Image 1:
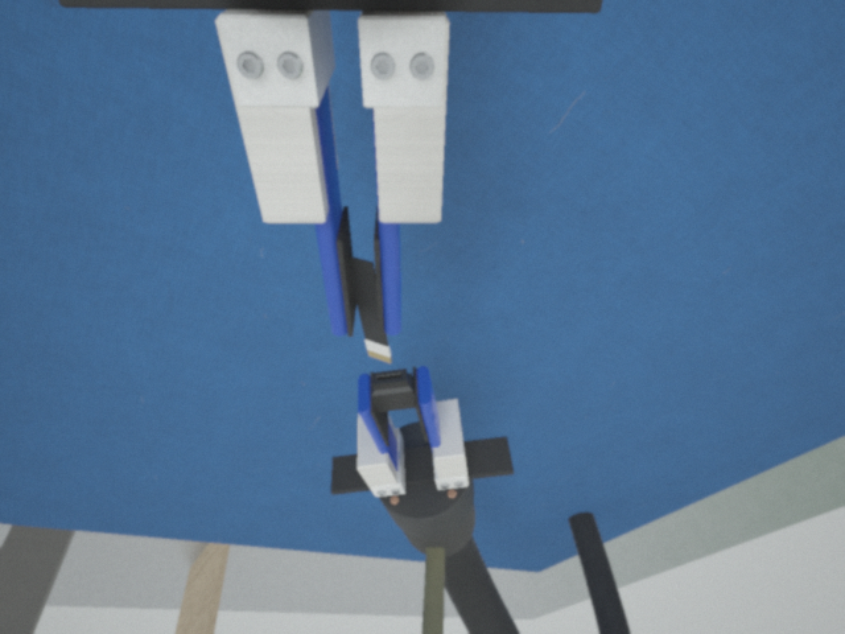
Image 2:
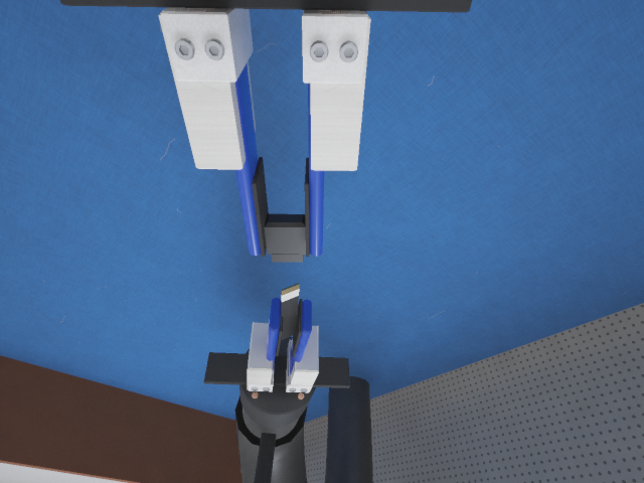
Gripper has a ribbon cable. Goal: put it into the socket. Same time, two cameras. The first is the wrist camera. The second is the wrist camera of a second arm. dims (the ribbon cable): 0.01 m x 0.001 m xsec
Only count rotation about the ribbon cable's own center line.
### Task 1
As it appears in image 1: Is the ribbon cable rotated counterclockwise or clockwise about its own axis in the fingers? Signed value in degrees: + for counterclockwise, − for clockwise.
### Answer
-27
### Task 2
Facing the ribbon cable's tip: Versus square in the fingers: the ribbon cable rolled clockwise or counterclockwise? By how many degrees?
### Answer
Counterclockwise, 27°
